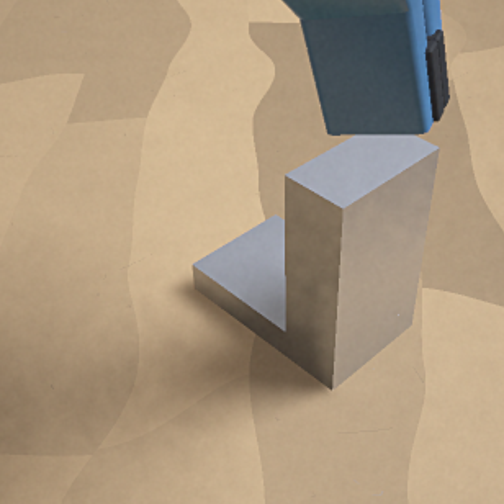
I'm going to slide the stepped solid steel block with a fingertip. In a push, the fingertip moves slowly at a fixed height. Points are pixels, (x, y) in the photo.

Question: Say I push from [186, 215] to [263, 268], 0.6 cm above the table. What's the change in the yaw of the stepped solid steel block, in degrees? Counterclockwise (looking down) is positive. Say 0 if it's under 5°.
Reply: 0
